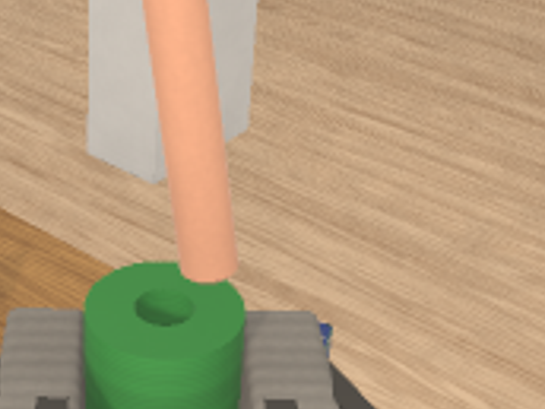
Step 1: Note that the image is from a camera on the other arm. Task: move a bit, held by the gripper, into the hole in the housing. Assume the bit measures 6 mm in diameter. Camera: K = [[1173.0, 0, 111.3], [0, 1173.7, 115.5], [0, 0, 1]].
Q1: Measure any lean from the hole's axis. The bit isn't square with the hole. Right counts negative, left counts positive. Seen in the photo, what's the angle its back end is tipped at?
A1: 9°
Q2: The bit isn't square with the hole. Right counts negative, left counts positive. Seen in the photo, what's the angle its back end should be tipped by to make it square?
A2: -9°
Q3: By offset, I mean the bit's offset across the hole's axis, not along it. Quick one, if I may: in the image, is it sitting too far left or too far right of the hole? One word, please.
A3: right
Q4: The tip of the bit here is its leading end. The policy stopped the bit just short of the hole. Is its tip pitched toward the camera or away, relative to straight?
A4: Its tip is pitched toward the camera.
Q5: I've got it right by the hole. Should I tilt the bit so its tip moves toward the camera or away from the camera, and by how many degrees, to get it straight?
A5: Tip away from the camera, 3°
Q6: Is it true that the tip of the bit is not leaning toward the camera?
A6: No
